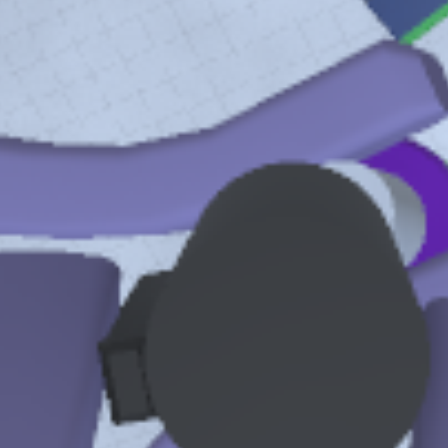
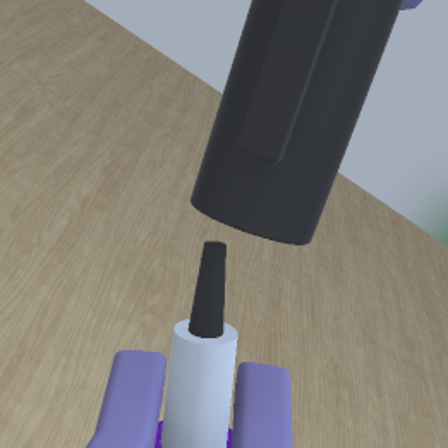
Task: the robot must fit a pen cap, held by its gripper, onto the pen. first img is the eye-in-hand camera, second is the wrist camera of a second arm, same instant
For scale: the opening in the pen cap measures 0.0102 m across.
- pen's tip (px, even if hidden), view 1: [315, 205]
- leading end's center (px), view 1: [292, 266]
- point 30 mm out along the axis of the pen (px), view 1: [219, 173]
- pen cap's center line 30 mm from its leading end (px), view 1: [288, 338]
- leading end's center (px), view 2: [249, 222]
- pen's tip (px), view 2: [215, 244]
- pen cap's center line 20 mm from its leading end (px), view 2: [316, 28]
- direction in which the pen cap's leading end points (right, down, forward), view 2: [-0.30, 0.87, 0.40]
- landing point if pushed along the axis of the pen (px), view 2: [245, 254]
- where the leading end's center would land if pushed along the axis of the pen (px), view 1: [301, 268]
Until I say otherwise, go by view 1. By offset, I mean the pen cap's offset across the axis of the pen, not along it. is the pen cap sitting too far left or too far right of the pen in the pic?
too far left
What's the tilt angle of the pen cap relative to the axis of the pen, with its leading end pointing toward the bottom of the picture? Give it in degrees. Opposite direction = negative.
-8.8
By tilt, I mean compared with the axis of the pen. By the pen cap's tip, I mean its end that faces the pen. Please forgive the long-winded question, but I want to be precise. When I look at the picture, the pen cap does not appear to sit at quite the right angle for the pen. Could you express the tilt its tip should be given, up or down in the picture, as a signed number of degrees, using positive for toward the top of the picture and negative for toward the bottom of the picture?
-8.8°
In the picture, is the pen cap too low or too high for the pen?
It's too low in the picture.
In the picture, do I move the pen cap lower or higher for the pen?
Move it higher in the picture.
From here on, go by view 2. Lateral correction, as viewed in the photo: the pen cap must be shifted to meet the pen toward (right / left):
Left
